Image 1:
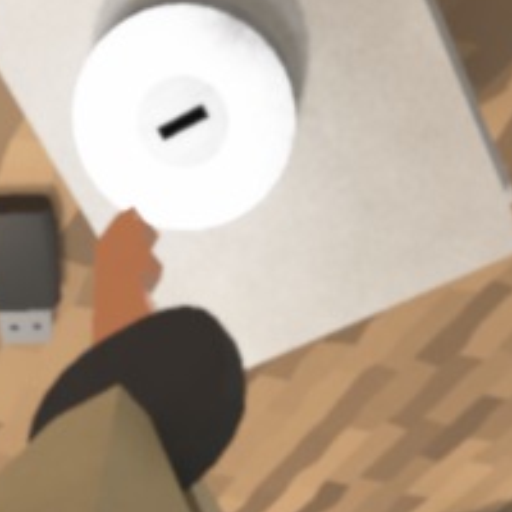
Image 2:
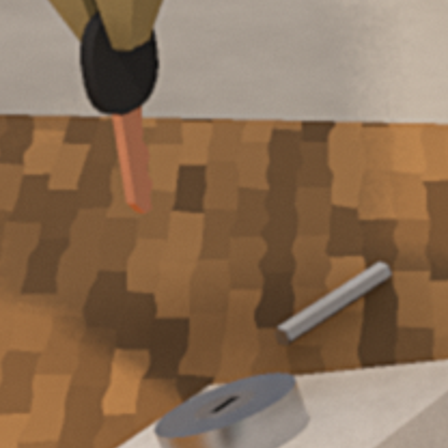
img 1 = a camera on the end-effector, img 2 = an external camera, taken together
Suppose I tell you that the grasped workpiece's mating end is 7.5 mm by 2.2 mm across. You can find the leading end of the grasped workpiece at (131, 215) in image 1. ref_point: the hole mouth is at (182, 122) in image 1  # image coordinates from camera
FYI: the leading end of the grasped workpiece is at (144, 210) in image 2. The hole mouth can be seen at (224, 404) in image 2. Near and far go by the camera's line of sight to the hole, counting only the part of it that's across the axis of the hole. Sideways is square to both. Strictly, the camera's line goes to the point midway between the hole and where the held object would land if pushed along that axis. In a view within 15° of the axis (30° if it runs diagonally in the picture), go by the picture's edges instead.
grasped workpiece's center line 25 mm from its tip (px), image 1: (131, 367)
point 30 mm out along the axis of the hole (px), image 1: (156, 191)
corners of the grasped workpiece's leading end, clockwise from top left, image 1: (116, 213), (133, 203), (145, 218), (128, 228)
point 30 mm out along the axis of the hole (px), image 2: (174, 270)
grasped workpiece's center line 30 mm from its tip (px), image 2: (120, 65)
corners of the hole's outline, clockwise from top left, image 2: (208, 413), (231, 397), (240, 396), (217, 412)
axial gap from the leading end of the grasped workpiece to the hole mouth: 43.2 mm
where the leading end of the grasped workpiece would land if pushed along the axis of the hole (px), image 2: (217, 405)
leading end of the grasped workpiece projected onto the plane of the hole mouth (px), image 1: (175, 110)

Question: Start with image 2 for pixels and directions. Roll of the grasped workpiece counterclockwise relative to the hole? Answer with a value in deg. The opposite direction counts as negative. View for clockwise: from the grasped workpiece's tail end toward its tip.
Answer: +4

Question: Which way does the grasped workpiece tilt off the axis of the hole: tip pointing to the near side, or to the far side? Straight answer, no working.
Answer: far side

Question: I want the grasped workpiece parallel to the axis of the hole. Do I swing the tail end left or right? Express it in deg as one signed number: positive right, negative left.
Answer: -11

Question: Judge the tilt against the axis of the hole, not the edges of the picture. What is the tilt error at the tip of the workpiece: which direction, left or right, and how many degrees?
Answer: Left, 11°

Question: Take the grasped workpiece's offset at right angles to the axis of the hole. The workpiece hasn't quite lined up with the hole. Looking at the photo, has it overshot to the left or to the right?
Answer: It has overshot to the left.
